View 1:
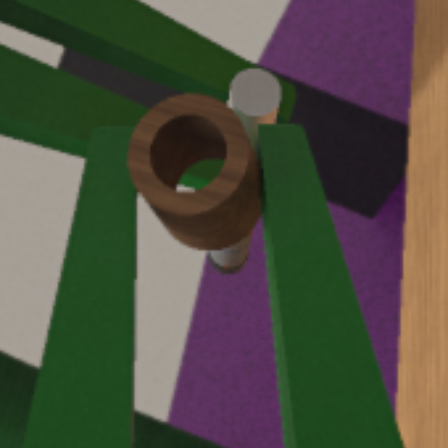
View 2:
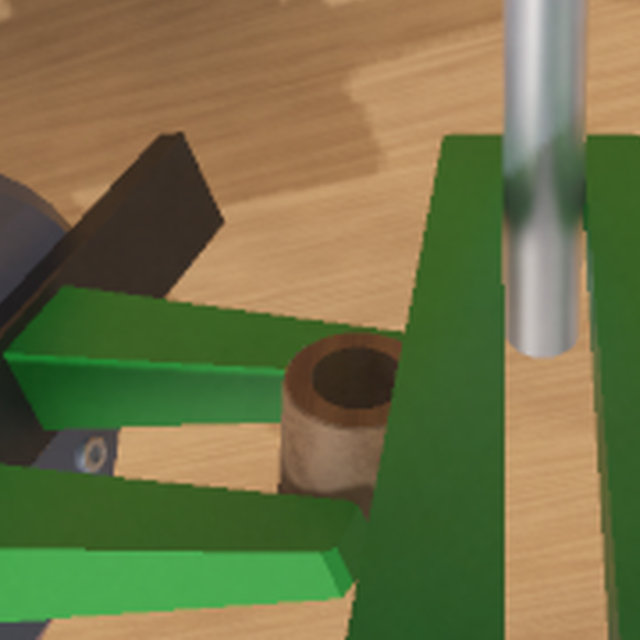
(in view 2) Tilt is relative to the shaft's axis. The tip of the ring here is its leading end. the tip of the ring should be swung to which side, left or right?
left
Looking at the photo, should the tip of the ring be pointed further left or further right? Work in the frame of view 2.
It should be pointed further left.
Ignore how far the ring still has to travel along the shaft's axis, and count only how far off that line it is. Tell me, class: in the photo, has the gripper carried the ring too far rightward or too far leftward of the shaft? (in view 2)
It has carried it too far leftward.
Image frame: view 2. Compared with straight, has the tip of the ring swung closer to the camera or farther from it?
farther
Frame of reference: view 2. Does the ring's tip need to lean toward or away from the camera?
It needs to lean toward the camera.
